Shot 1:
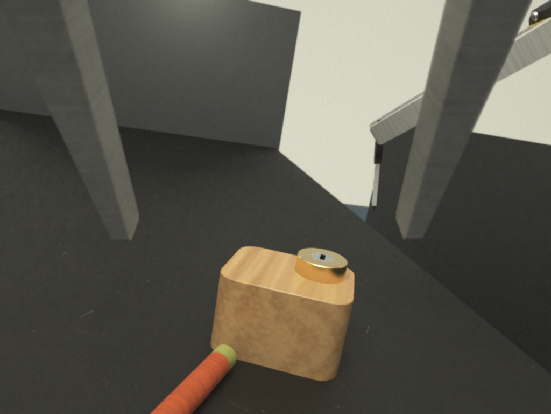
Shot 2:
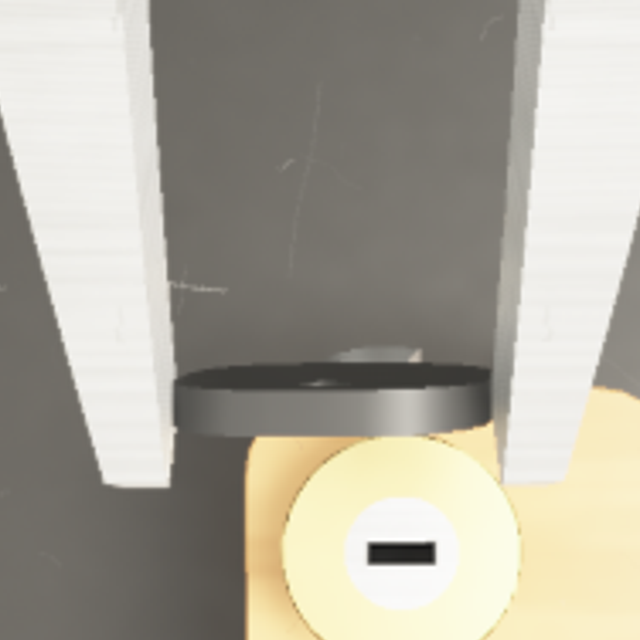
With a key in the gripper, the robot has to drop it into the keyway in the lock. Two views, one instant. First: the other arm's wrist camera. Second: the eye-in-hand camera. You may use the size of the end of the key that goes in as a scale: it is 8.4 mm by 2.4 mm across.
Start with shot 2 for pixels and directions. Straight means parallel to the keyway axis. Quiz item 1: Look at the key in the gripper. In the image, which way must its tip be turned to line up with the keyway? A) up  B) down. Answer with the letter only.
B
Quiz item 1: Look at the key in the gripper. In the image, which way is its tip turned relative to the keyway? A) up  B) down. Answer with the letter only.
A
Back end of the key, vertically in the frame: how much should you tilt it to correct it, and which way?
7°, up
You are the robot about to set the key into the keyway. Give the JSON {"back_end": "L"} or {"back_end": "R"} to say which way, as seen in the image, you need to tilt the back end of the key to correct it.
{"back_end": "R"}
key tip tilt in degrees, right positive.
5
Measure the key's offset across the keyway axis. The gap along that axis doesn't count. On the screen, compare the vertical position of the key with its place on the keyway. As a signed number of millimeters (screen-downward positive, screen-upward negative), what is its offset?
-23.2 mm
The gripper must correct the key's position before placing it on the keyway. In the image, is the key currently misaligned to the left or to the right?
To the left
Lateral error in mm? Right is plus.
-2.2 mm
